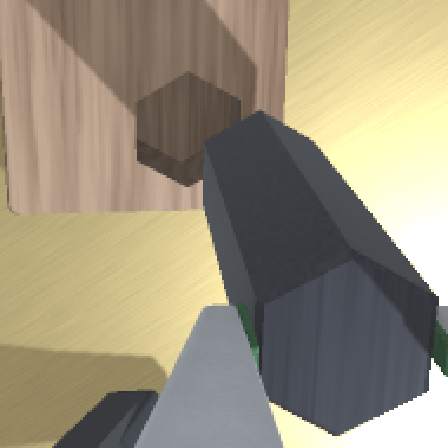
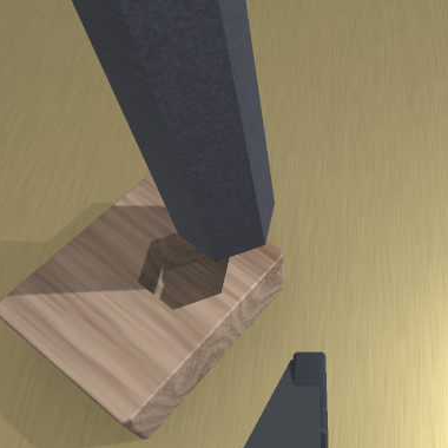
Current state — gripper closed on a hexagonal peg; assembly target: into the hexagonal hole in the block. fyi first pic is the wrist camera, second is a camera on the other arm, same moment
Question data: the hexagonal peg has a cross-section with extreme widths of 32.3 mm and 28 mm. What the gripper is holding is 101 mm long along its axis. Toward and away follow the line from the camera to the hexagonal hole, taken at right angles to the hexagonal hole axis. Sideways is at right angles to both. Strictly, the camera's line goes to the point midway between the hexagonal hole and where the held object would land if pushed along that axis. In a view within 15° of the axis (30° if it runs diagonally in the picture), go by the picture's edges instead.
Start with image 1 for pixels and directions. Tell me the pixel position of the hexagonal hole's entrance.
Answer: (188, 130)
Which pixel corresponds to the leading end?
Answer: (256, 170)
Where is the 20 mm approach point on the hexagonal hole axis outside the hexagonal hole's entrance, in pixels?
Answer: (194, 153)
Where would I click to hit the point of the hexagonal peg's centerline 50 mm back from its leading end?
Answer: (289, 236)
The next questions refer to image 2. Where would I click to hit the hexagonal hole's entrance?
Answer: (185, 266)
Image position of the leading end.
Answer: (228, 220)
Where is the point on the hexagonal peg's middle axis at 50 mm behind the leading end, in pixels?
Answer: (193, 101)
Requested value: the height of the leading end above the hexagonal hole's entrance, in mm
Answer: 15 mm
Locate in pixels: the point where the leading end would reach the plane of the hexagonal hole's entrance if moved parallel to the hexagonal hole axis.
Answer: (232, 244)
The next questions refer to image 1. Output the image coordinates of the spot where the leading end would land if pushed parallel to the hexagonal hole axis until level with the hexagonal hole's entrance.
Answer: (248, 153)
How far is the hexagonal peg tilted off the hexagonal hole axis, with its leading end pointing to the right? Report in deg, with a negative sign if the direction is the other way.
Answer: 0
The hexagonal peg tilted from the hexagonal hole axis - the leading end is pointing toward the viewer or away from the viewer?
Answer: Away
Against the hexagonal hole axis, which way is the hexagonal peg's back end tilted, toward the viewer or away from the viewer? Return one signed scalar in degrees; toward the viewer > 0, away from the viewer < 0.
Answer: 3
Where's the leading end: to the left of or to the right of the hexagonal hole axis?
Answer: Right
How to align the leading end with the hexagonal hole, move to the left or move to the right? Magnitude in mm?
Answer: Left, 13 mm
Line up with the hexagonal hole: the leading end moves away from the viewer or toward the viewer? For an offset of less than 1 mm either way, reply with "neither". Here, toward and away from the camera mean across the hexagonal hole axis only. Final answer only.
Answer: Toward
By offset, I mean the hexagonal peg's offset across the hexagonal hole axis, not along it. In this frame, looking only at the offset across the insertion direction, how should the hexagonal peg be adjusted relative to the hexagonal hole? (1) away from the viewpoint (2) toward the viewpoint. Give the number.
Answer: 2
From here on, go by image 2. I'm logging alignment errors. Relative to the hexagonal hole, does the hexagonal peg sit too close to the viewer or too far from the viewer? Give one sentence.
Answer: It sits too far from the viewer.
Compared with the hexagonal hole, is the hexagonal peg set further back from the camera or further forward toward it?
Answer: Further back
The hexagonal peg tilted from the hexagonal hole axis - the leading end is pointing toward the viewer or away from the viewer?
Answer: Toward
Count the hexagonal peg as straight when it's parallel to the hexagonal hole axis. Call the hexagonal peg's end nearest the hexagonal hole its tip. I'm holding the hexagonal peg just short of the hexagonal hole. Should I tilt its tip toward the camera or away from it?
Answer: Away from the camera.
